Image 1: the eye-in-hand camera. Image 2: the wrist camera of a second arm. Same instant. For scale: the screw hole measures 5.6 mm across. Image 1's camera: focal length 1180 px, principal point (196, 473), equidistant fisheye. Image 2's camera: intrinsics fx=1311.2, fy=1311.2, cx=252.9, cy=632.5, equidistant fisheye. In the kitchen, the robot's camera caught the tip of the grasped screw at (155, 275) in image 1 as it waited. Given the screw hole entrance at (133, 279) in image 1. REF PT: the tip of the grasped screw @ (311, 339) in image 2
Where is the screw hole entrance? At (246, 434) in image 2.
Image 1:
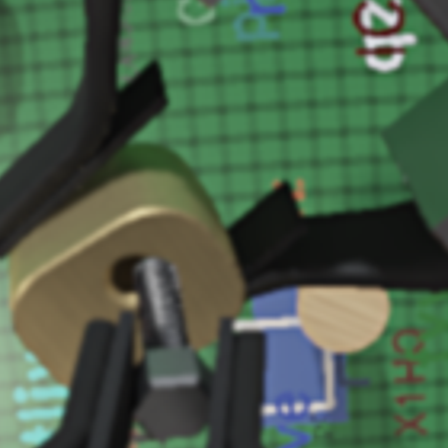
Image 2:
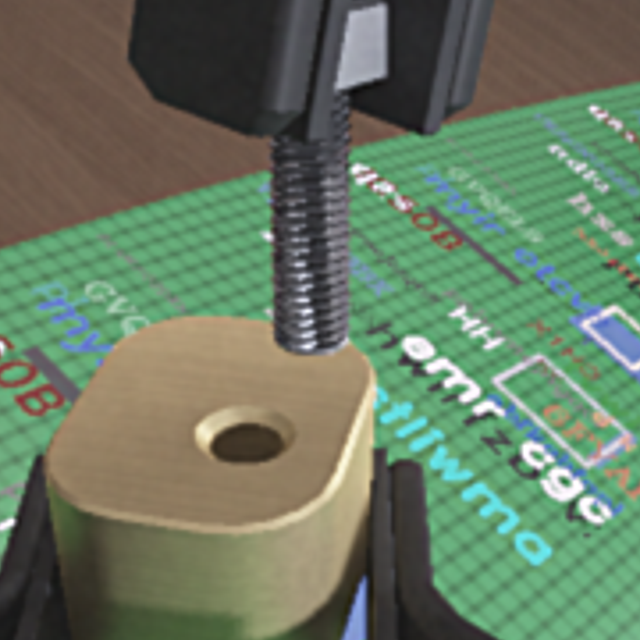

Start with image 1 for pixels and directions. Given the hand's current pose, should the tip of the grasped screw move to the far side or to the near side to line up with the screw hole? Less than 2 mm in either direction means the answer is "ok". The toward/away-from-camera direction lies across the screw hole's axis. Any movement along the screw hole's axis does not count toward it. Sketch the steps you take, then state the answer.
Image 1: tip at (155, 275), screw hole at (133, 279)
Image 2: tip at (311, 339), screw hole at (246, 434)
Let g be the gap along the axis, d the offset away from image 1's camera, and s the offset to the right in image 1
s ≈ 2.6 mm
In image 1 it looks 0.0 mm out along the axis: 0.53 g + 0.84 d - 0.01 s = 0.0
In image 2 it looks 6.0 mm out along the axis: 0.81 g + 0.36 d - 0.46 s = 6.0
Solving: g = 12.3 mm, d = -7.7 mm
=> Far side
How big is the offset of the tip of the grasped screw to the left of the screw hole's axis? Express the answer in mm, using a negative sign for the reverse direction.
-2.6
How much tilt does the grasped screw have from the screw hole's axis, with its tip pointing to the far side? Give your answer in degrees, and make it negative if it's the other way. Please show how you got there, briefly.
If it were straight, the grasped screw would be seen about 32° from end-on
It's seen about 35° from end-on
Its back end leans 35 - 32 = 3° to the far side, so its tip points to the near side
=> -3
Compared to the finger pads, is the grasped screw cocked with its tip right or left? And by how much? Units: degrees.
11° left
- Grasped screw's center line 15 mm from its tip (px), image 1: (167, 361)
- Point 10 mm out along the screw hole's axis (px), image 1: (143, 325)
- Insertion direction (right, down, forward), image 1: [-0.15, -0.65, 0.74]
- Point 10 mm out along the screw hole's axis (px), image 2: (242, 317)
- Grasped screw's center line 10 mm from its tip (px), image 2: (310, 194)
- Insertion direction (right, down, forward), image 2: [0.02, 0.72, 0.70]
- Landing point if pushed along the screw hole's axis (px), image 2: (310, 488)
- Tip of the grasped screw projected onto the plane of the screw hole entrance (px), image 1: (142, 222)
